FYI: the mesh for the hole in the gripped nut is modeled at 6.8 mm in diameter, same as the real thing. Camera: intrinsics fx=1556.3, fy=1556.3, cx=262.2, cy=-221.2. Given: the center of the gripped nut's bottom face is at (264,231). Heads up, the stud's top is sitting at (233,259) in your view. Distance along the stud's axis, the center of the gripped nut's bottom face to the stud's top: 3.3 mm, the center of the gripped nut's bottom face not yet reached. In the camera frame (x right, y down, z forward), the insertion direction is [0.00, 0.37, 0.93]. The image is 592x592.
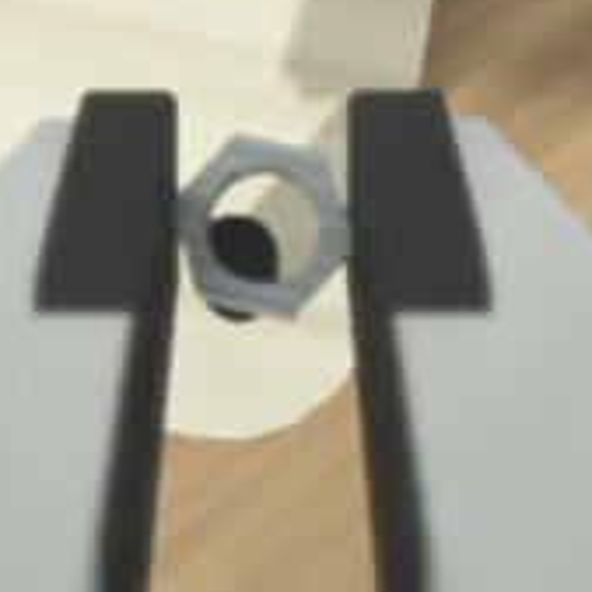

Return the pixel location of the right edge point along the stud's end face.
(279,259)

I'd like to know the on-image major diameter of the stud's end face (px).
96 px

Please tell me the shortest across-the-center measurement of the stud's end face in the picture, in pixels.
90 px

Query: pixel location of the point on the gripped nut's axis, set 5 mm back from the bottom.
(262,223)

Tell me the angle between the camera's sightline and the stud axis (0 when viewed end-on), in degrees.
5°

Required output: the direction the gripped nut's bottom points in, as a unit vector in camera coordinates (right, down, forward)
[0.03, 0.37, 0.93]

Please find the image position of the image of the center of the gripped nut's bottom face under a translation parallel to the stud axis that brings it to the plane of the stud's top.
(264,236)

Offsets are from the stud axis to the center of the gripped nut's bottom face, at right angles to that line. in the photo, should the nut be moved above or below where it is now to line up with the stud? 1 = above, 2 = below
2

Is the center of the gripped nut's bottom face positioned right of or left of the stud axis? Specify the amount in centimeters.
right, 0.2 cm

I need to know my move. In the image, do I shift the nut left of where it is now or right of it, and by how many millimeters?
Left of it, 2 mm
